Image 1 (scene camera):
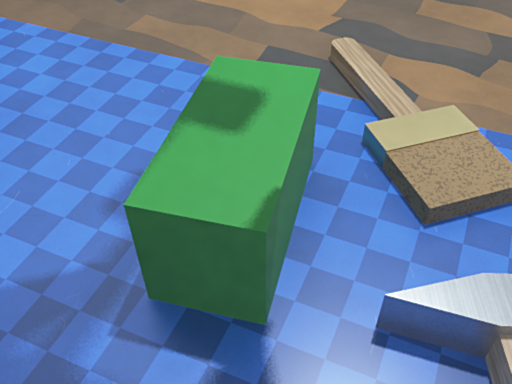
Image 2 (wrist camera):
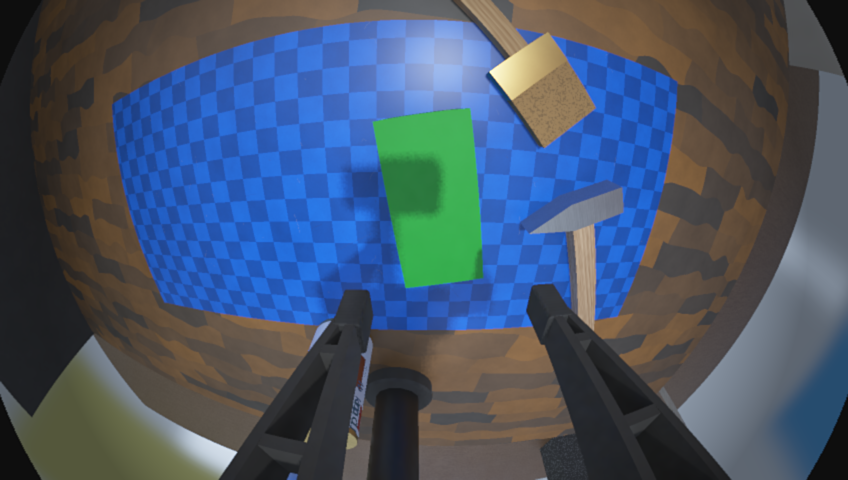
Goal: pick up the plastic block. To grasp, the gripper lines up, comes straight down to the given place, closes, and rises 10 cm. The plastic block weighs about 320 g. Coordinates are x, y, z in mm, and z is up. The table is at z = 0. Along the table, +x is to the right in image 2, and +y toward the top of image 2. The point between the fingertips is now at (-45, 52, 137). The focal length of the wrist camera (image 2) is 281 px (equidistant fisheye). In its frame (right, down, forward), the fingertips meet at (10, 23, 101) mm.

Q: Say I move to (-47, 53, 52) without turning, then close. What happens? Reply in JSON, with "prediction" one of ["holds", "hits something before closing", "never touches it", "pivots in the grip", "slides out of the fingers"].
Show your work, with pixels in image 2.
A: Open fingertips: (389, 217) and (482, 216)
Their height above the table: 52 mm
Way in: clear.
The fingers overlap it by 8 mm from their tips.
Width at the pads: 55 mm
Once gripped, the pads press on it about 5° from head-on.
Weight: about 320 g
Center of mass: (432, 192), 9 mm horizontally from the middle of where it's gripped
The pads can hold that.
Answer: {"prediction": "holds"}

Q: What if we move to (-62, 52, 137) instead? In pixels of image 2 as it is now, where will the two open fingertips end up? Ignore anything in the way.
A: (329, 302) and (486, 300)

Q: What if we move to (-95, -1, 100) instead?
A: (311, 330) and (406, 333)

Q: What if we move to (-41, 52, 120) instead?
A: (388, 278) and (525, 274)

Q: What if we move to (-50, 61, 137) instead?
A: (357, 284) and (521, 280)
